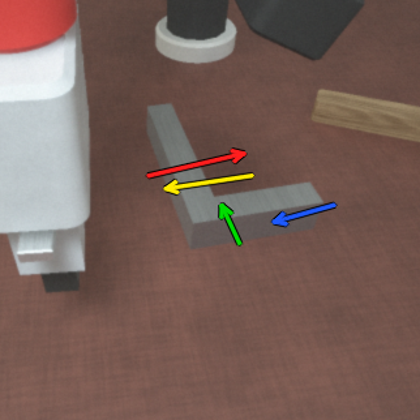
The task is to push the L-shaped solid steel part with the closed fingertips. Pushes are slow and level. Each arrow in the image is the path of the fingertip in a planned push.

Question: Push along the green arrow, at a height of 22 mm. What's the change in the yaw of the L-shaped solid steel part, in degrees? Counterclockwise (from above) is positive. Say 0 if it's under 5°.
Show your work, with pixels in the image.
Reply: The push goes from (239, 243) to (221, 205).
In the image, it goes mostly up.
The center of mass is at (206, 182). Projected to the push's height, it's at (207, 175).
The push's line passes through the center of mass.
Pushing up, through the center of mass, slides it with almost no turn.
Answer: 0
